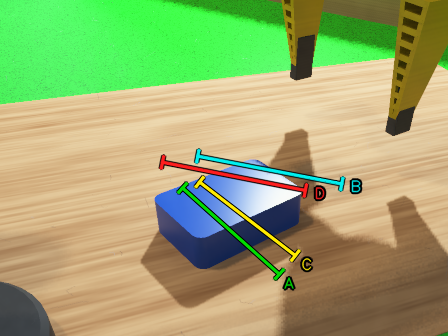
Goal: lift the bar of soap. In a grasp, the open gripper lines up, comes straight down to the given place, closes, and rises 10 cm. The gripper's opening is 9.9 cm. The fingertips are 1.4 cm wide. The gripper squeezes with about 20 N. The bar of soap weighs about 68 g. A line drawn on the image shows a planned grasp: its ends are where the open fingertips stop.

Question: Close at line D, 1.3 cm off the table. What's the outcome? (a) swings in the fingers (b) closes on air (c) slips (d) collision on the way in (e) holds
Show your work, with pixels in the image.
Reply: Open fingertips: [162, 162] and [305, 190]
Way in: clear.
The fingers overlap it by 0.9 cm from their tips.
They meet a corner or a slope.
That's too steep for friction to hold.
Answer: c
